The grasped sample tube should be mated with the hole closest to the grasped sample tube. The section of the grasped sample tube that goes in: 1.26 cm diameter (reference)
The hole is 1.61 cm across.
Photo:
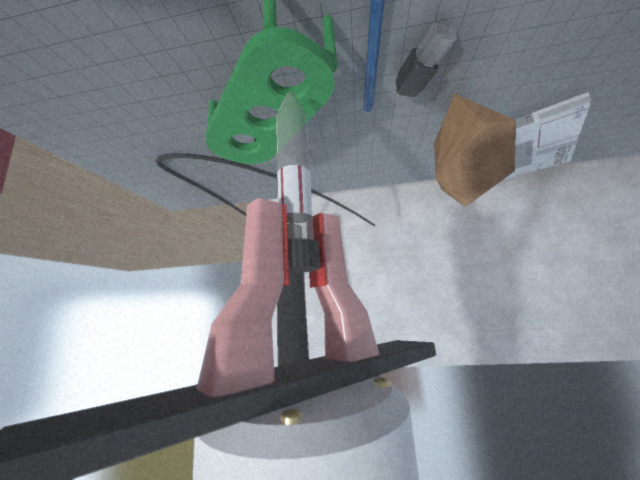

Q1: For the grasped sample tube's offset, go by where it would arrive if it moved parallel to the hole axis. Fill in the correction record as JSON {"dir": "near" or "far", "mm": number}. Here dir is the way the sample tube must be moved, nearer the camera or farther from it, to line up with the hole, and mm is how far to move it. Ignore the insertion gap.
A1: {"dir": "far", "mm": 1.1}

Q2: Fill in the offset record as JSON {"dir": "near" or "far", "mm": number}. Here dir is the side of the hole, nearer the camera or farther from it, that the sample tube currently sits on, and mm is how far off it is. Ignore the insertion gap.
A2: {"dir": "near", "mm": 1.1}

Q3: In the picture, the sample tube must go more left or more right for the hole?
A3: More left
